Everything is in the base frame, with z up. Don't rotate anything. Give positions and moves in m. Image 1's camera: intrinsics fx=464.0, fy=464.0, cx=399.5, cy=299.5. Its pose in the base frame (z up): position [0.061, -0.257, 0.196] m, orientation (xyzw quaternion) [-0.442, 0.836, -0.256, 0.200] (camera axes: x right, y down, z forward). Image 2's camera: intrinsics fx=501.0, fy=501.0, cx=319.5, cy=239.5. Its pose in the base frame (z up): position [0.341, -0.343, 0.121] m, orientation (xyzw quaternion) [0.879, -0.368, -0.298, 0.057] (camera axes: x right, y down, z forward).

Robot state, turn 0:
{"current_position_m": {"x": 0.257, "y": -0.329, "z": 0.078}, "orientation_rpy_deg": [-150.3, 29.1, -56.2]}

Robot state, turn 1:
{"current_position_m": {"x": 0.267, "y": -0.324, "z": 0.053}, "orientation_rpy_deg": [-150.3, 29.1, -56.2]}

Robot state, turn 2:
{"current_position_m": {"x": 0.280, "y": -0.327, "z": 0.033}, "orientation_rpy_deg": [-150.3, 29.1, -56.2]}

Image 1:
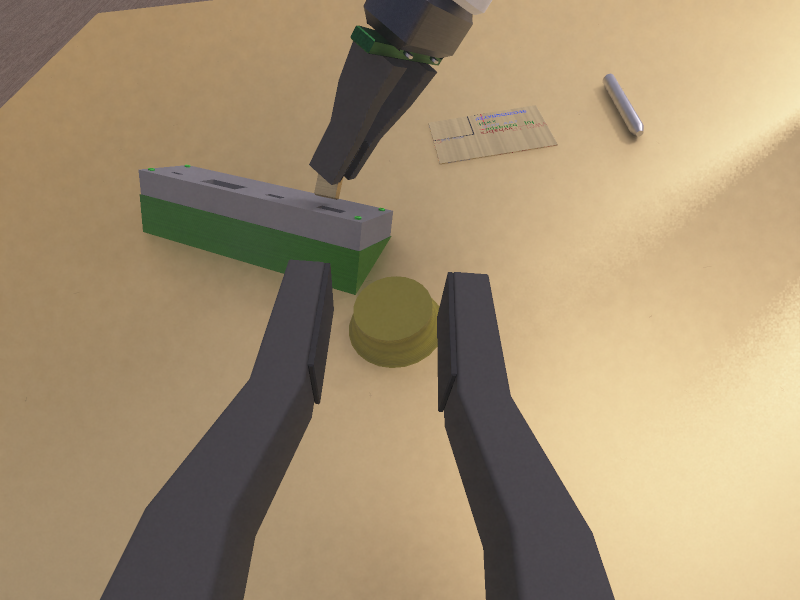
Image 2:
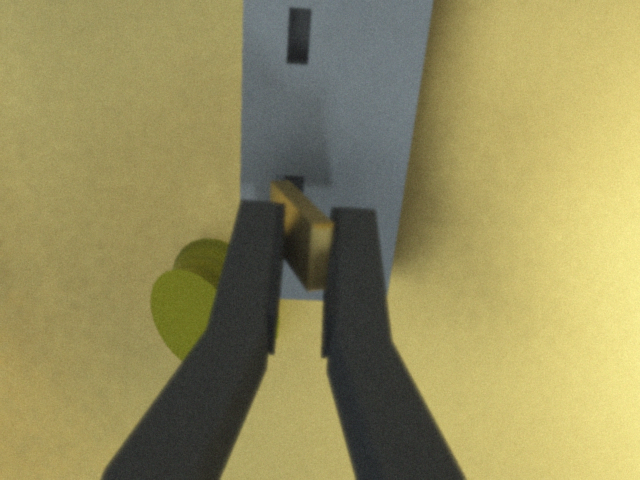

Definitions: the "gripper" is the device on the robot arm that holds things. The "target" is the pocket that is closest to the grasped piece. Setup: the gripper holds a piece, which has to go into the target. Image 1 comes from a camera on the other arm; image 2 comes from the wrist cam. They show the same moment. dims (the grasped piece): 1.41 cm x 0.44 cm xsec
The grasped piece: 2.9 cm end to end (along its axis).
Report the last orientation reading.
[-150.3, 29.1, -56.2]
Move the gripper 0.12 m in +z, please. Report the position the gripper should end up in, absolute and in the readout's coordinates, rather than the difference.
{"x": 0.280, "y": -0.327, "z": 0.153}
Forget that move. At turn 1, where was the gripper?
{"x": 0.267, "y": -0.324, "z": 0.053}
